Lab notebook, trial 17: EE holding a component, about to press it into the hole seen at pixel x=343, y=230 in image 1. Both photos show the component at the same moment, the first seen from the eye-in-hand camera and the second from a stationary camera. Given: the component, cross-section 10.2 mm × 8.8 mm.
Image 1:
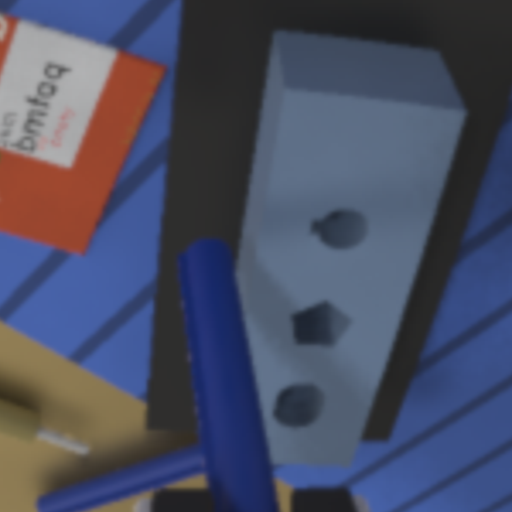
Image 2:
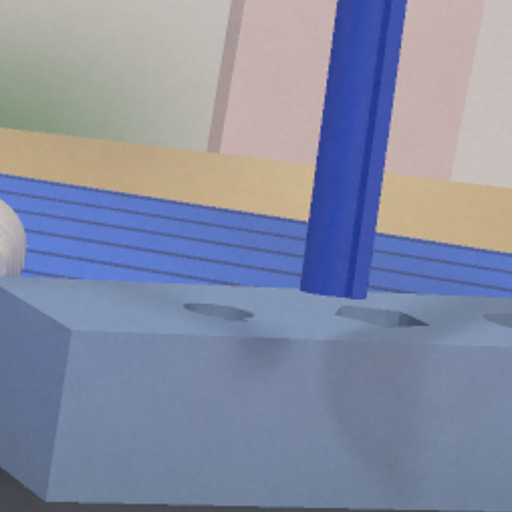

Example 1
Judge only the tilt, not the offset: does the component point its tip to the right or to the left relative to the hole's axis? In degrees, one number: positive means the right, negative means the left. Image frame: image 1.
-5
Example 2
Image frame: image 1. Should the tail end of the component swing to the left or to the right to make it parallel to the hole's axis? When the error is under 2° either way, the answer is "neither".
left
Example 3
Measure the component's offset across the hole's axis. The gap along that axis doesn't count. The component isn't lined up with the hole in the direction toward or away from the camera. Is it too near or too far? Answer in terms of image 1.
Too near
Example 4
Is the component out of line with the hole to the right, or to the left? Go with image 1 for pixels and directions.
left
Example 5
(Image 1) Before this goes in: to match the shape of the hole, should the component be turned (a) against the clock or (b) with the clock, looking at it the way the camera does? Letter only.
b
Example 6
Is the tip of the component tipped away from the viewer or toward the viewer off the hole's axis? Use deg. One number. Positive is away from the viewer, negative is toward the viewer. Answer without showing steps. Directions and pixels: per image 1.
-1
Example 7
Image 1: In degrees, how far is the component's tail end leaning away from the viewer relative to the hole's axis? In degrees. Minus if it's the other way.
1
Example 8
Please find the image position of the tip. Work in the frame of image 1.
(208, 256)
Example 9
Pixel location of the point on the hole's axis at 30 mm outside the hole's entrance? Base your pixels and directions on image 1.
(364, 336)
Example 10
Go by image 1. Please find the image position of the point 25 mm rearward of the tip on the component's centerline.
(224, 350)
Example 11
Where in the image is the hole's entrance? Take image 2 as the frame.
(218, 310)
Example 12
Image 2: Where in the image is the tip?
(333, 293)
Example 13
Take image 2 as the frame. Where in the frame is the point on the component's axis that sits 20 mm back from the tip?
(353, 142)
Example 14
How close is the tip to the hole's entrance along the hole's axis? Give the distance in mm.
9 mm
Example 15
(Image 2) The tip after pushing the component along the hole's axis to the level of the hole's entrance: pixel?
(321, 356)
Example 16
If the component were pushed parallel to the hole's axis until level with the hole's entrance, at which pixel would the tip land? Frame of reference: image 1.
(207, 228)
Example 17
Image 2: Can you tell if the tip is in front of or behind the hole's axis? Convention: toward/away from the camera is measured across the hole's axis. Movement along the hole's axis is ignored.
in front
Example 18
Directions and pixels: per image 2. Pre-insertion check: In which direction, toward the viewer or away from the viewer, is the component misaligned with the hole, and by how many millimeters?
Toward the viewer, 22 mm
